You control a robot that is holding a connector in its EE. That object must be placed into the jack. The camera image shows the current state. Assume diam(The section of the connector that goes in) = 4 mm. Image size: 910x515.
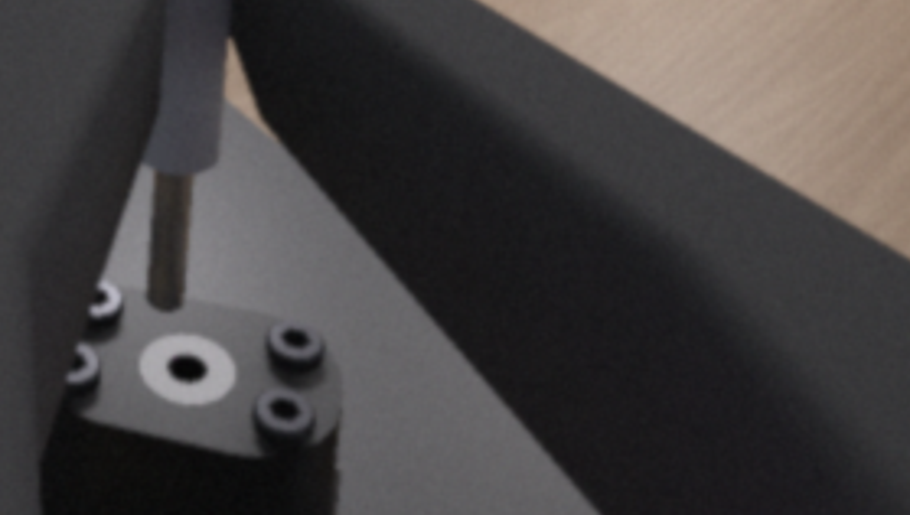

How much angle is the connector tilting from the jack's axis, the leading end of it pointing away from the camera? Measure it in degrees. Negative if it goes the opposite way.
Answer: -4
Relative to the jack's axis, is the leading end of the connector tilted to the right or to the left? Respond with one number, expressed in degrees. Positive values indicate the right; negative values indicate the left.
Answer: -1
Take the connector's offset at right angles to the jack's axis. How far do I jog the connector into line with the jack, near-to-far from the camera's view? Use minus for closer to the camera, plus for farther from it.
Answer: +1.6 mm
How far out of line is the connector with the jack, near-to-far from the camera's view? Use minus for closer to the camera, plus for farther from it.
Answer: -1.6 mm
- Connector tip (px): [164, 304]
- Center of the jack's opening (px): [187, 368]
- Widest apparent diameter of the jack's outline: 42 px
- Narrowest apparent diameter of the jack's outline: 30 px
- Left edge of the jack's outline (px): [166, 366]
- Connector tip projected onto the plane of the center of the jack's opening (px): [161, 377]
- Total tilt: 4°
